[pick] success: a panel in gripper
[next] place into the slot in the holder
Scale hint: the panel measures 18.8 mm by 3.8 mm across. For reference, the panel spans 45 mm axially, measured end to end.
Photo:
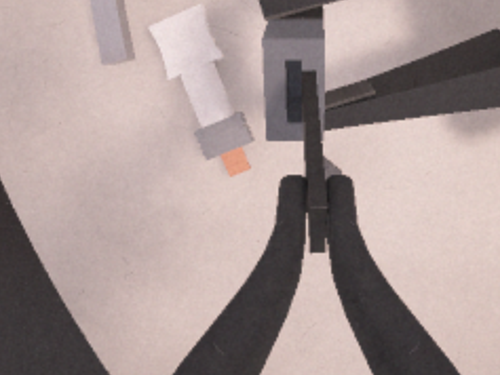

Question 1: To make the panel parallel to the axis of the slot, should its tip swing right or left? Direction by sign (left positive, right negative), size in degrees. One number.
-4
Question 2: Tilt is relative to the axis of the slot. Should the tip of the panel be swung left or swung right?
It should be swung right.
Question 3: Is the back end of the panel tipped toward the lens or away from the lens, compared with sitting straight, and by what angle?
Away from the lens, 17°
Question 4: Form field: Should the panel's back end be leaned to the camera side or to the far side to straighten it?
The back end should be leaned 17° to the camera side.
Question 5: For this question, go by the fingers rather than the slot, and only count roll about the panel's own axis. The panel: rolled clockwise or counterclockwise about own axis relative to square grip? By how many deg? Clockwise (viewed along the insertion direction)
0°
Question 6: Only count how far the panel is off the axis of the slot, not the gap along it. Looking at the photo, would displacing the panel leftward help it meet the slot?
Yes
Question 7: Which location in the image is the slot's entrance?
[294, 92]
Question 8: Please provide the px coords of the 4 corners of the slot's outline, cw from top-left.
[285, 60], [302, 60], [302, 122], [286, 122]
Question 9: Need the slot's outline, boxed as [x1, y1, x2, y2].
[285, 60, 302, 122]
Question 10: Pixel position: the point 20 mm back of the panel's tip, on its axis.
[312, 148]
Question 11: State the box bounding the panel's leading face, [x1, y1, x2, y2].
[301, 69, 315, 119]
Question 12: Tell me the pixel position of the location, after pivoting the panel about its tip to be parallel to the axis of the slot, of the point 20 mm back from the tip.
[307, 129]
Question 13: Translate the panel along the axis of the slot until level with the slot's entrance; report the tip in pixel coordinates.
[308, 91]
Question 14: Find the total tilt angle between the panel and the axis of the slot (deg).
17
